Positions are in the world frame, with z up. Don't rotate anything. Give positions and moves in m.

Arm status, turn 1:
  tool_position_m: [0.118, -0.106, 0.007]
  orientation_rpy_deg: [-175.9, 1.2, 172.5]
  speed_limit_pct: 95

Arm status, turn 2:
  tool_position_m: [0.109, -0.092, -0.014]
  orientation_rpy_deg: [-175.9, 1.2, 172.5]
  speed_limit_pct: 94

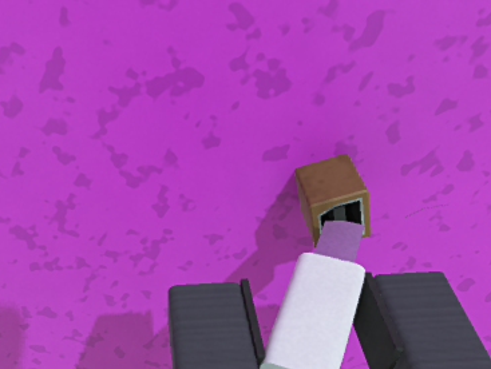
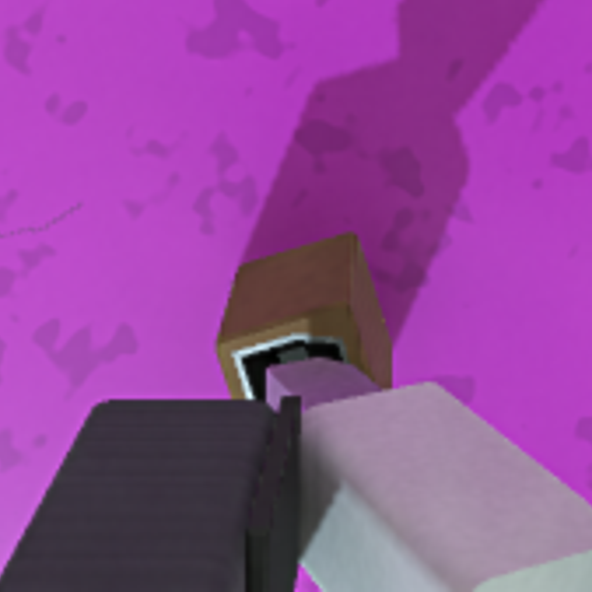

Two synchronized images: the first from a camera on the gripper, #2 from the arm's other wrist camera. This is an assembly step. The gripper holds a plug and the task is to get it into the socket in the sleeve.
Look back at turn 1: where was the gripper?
[0.118, -0.106, 0.007]
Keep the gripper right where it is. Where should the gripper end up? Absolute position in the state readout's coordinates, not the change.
[0.109, -0.092, -0.014]
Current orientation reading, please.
[-175.9, 1.2, 172.5]
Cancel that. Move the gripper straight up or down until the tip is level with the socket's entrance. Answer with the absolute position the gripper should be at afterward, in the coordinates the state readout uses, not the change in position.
[0.109, -0.092, -0.018]
